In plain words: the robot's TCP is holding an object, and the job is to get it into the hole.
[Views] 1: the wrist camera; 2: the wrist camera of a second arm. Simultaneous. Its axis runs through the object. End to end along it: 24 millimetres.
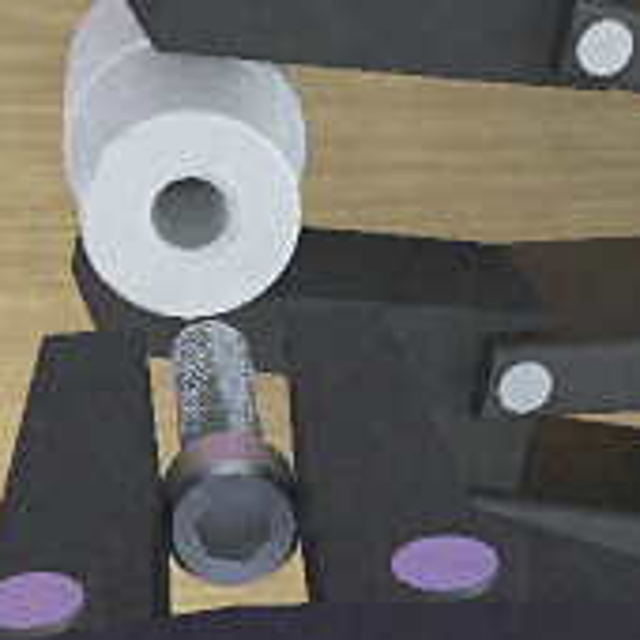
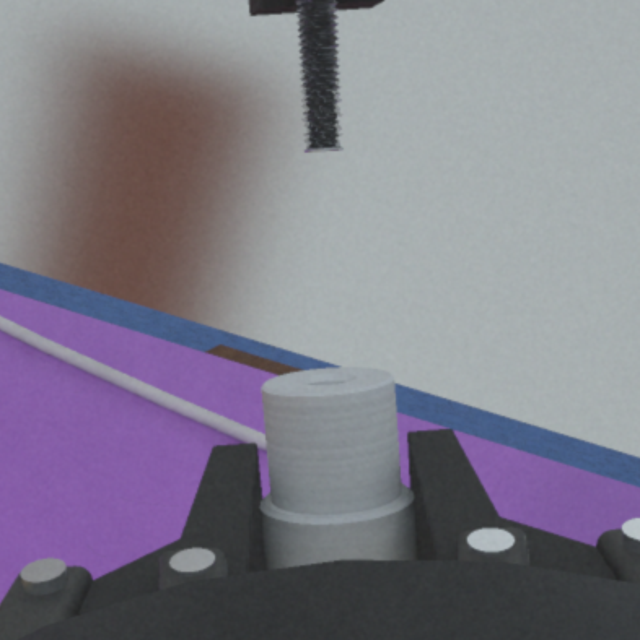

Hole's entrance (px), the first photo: (190, 217)
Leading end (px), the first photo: (209, 354)
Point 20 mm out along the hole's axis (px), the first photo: (198, 327)
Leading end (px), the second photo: (323, 151)
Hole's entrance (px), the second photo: (327, 379)
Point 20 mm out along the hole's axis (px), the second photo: (314, 218)
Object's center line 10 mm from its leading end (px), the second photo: (319, 65)
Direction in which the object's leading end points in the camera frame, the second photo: [0.06, 0.98, 0.18]
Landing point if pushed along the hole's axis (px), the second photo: (340, 378)
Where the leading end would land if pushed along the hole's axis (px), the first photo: (195, 197)

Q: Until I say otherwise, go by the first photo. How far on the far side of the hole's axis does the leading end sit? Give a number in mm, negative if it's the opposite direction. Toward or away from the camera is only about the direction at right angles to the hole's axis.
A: -1.6

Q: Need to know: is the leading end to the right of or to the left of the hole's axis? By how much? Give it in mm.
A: 0.6 mm right

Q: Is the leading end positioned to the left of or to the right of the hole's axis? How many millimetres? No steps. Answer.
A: 0.6 mm right

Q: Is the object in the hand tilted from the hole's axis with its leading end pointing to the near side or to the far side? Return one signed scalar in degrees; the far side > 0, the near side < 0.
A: 1
